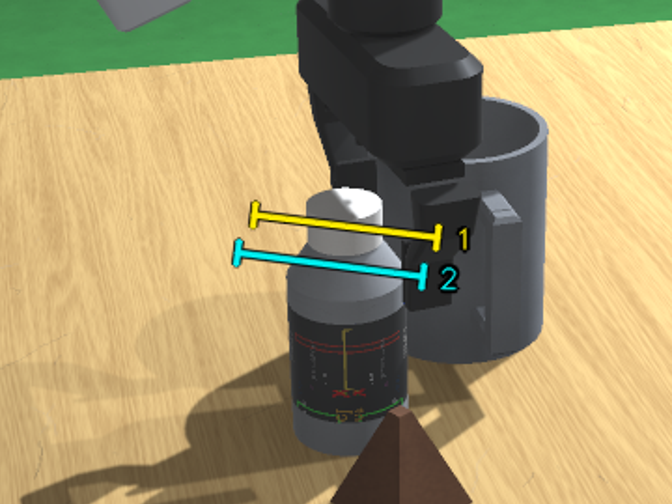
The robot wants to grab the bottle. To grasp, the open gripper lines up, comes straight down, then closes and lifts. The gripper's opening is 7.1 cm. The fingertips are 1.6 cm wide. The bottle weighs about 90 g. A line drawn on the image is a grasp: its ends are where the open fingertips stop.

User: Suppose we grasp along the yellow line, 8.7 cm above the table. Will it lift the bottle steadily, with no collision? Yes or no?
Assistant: Yes
